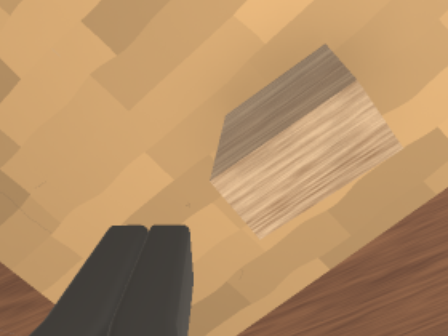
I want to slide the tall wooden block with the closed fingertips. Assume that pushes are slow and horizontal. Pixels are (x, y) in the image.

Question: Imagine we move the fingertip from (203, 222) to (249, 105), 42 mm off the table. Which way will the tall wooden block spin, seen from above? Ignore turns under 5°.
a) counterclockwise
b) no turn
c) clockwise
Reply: c

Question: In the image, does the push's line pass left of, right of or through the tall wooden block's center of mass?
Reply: Left of it

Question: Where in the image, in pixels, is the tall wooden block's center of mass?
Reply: (297, 128)
